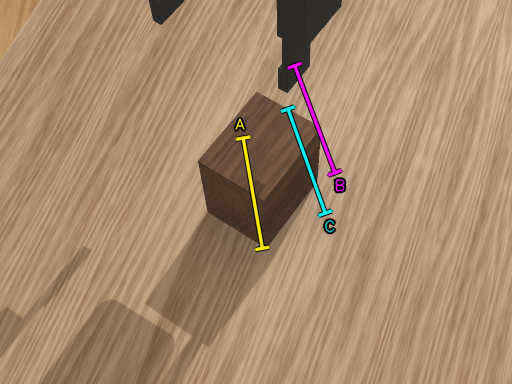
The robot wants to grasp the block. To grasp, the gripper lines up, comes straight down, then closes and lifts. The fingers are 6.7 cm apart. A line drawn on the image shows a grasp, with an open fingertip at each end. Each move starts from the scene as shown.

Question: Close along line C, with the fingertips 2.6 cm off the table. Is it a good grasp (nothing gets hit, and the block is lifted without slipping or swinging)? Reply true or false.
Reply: false

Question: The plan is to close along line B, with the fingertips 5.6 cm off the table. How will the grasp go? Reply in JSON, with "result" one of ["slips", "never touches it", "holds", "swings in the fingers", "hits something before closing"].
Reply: {"result": "never touches it"}
